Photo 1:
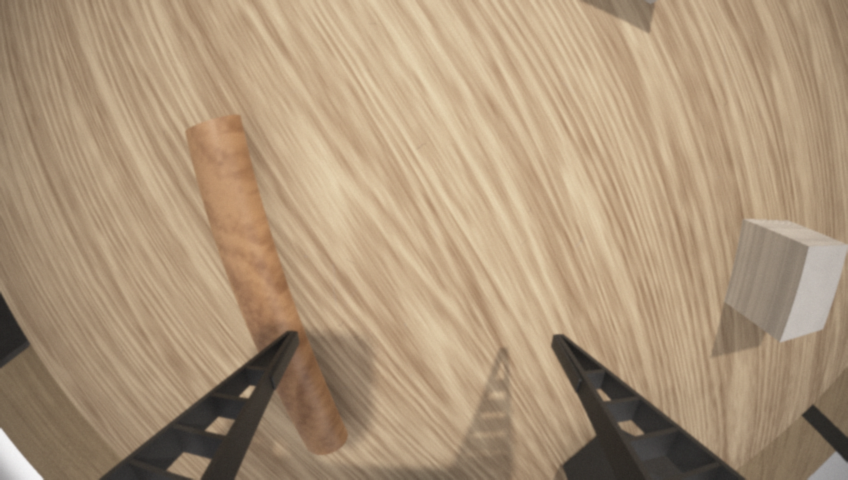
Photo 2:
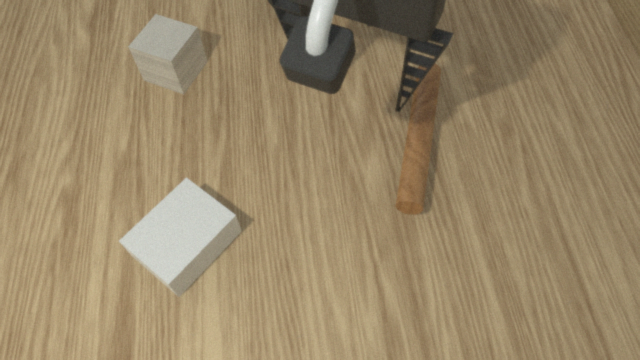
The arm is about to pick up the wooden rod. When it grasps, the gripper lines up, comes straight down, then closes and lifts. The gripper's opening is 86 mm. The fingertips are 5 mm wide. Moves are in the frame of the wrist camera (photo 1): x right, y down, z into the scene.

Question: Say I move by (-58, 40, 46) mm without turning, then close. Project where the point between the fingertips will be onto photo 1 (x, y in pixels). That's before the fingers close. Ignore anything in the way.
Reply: (306, 392)

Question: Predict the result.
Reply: It's held firmly, and lifts cleanly.
